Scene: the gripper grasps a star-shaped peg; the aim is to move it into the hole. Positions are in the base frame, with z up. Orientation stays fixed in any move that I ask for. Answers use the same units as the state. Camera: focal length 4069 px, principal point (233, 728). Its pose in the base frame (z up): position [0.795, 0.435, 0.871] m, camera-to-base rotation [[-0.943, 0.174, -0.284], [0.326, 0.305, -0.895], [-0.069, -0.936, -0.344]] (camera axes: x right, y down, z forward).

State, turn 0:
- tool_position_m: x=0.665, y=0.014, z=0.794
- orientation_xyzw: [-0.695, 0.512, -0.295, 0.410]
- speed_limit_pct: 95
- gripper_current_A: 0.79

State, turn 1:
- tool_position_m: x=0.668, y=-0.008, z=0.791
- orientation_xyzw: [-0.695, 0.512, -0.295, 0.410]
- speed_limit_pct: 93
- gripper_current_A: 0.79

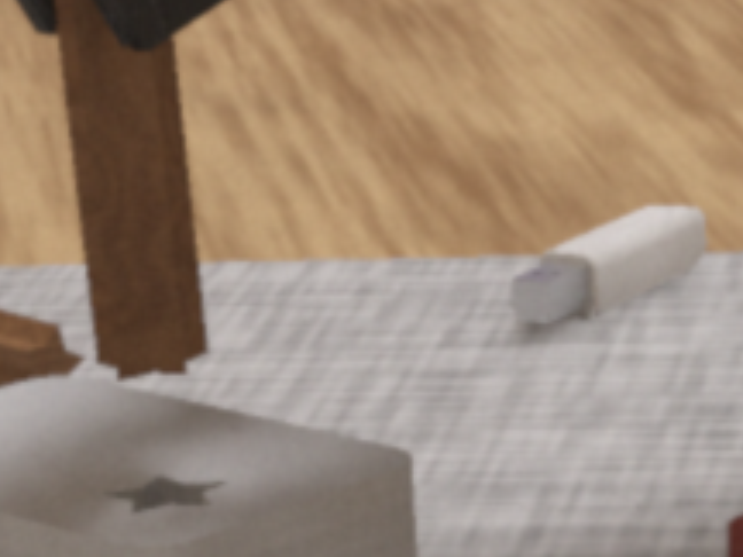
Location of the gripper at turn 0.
x=0.665, y=0.014, z=0.794
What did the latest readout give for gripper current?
0.79 A
